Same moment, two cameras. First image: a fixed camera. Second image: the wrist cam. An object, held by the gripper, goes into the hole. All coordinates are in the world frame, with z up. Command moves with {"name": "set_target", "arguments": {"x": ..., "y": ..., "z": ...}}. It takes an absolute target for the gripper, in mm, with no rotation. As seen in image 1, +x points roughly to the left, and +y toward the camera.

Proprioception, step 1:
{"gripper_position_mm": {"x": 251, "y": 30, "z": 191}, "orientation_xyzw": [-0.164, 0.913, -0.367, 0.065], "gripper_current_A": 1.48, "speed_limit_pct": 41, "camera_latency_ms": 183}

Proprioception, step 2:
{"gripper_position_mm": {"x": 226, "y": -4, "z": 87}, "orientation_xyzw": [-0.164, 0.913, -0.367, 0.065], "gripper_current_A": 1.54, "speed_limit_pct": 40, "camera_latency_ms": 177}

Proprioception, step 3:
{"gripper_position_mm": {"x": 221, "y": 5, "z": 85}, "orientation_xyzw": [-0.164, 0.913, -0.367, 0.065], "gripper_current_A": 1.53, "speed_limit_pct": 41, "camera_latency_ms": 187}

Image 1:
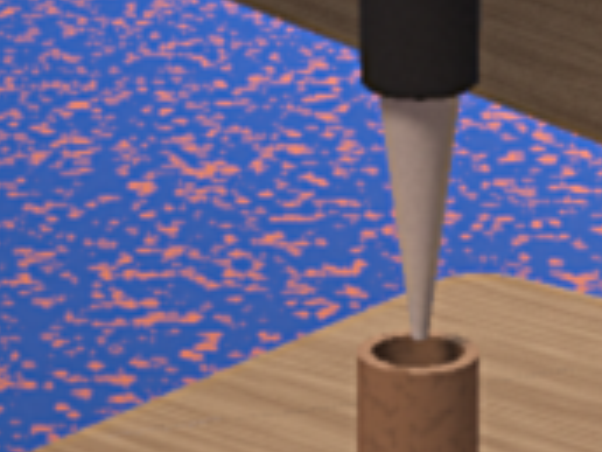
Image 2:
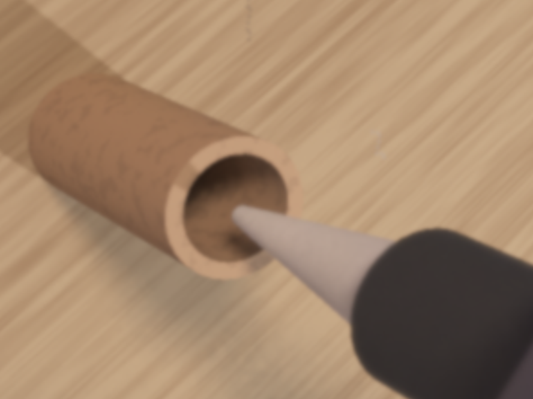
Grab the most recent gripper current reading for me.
1.53 A
